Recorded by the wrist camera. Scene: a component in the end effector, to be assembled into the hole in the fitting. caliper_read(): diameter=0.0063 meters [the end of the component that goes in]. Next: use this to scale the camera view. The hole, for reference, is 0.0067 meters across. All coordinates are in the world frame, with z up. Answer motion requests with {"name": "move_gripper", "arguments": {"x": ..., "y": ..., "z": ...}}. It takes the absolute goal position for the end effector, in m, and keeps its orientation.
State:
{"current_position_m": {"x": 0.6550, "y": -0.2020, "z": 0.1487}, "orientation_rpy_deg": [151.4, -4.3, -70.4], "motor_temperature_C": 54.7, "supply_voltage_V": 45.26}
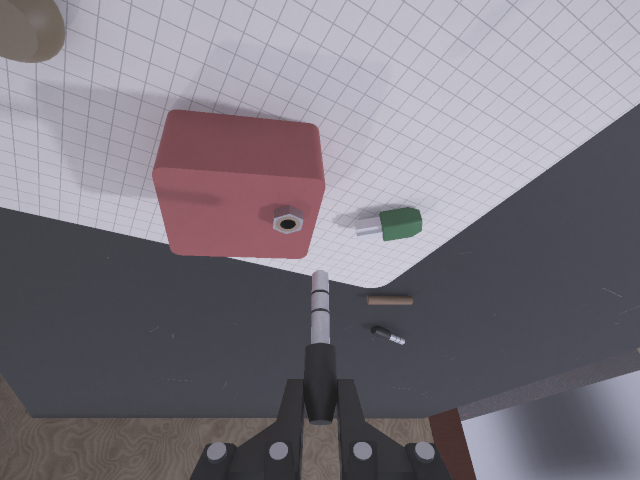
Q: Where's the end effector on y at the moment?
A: -0.2020
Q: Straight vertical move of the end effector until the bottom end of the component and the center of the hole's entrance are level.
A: {"name": "move_gripper", "arguments": {"x": 0.6550, "y": -0.2020, "z": 0.1239}}
